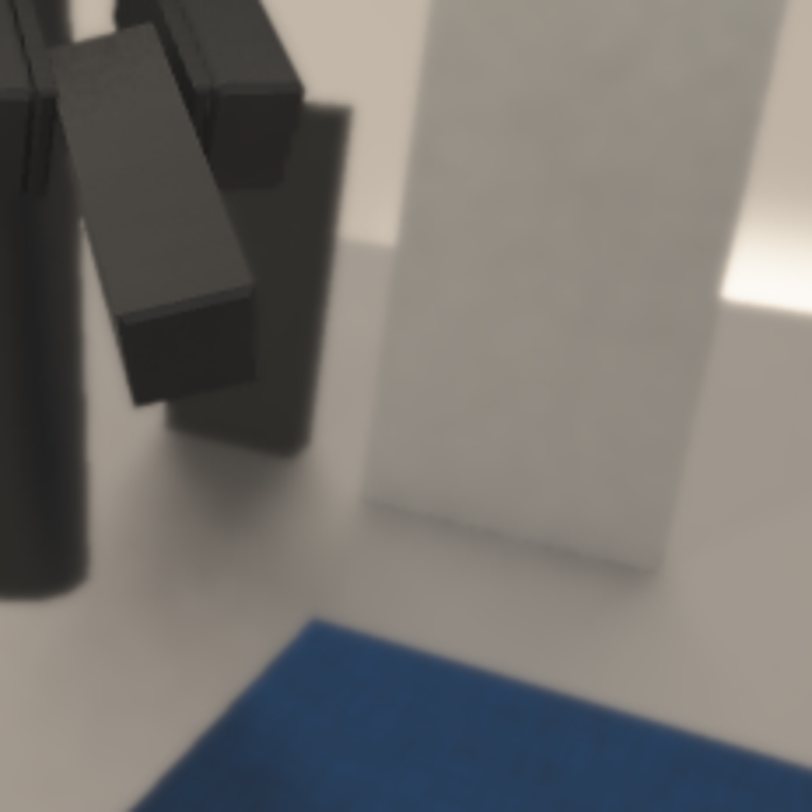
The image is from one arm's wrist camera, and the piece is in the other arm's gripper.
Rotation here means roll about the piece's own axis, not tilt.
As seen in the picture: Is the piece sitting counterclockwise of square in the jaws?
Yes
